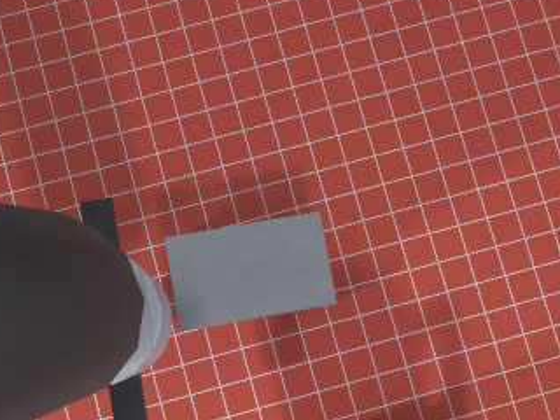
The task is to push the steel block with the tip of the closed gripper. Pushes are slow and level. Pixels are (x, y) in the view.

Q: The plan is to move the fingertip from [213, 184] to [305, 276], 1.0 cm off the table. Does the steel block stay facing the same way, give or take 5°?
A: No.
